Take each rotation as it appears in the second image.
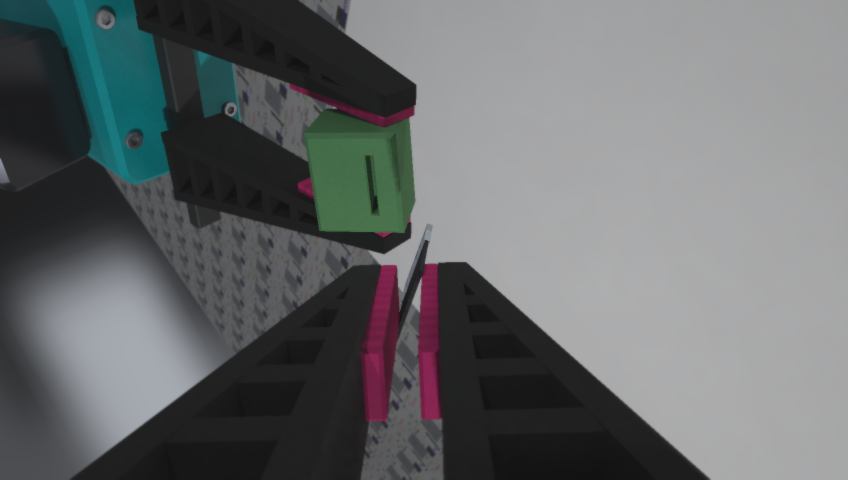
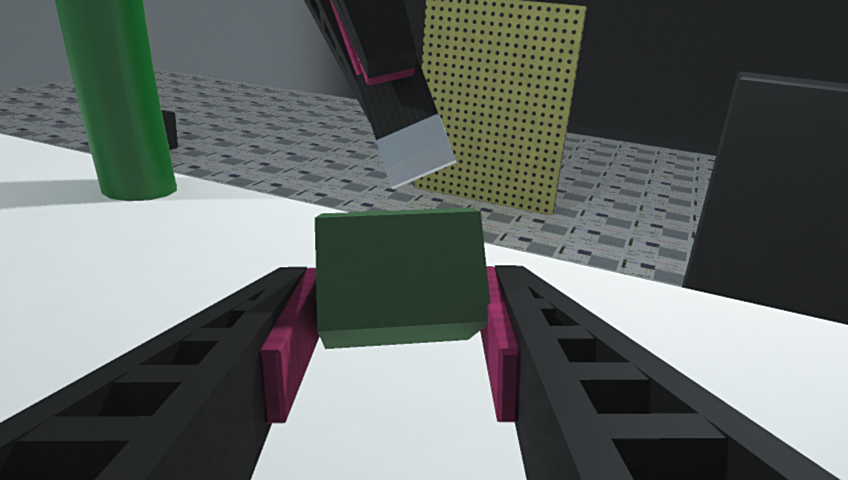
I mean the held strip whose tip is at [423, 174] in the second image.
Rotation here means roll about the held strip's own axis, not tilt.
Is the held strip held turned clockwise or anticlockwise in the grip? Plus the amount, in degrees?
21 deg anticlockwise
